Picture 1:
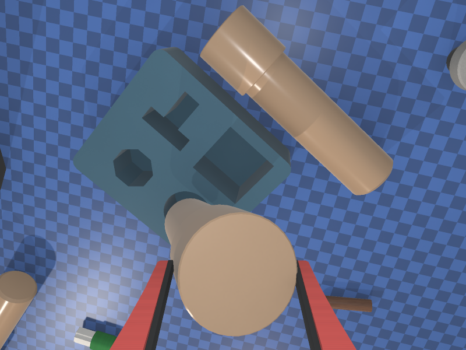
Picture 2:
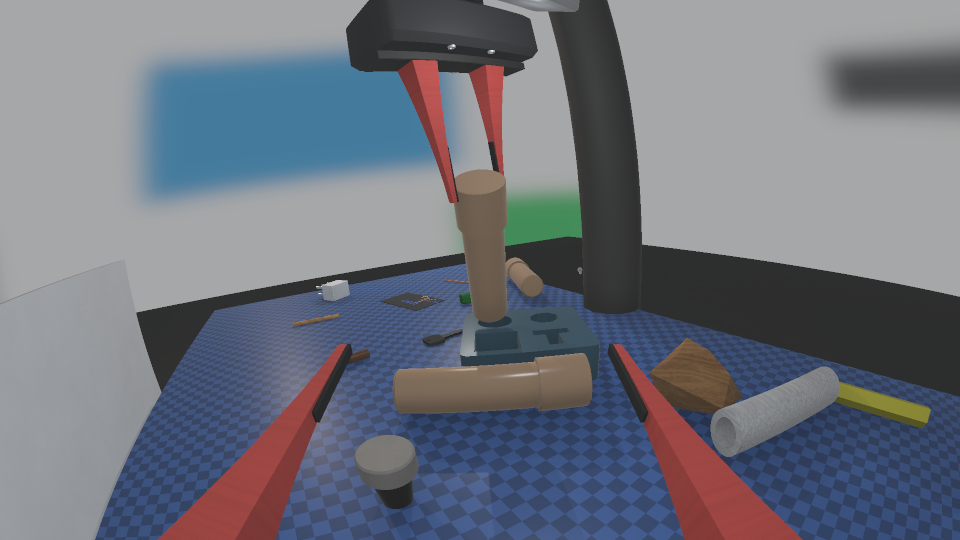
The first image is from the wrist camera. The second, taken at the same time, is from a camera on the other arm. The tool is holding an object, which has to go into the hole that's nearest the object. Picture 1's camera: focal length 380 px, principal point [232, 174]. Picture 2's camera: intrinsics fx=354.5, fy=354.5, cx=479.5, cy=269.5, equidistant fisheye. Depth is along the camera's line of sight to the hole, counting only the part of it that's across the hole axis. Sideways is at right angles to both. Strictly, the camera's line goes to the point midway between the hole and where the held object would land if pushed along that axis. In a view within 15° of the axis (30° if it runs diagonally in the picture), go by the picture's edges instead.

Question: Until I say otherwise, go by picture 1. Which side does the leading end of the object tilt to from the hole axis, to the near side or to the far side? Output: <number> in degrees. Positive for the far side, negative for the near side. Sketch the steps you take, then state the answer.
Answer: Leading end at [189, 223]
50 mm back along its center line: [201, 235]
If it were straight, that would be at [167, 270]
The difference has a component of 39.2 px to the near side
At about 1.69 px/mm, that's 39.2 / 1.69 = 23.2 mm
Its tail end leans asin(23.2 / 50) = 28° that way, so its leading end points to the far side
Answer: 28

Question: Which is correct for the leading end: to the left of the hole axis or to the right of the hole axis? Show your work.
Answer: Leading end at [189, 223], hole at [187, 213]
Gap along the axis ≈ 11.3 mm
Pushed straight in, it lands at [193, 215]
Its miss has a component of 6.5 px right
Scale that way ≈ 1.54 px/mm
Offset = 6.5 / 1.54 = 4.2 mm
Answer: right

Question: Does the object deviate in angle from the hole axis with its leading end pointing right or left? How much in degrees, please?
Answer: left, 9°
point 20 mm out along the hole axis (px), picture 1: [179, 228]
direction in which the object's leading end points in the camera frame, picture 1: [-0.23, 0.00, 0.97]
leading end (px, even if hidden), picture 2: [490, 310]
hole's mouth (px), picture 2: [494, 321]
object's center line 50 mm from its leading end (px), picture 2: [486, 268]
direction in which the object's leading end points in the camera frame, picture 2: [0.08, 0.75, 0.66]
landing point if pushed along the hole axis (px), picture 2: [490, 322]

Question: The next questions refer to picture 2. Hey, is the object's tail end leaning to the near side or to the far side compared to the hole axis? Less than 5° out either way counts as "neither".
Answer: near side
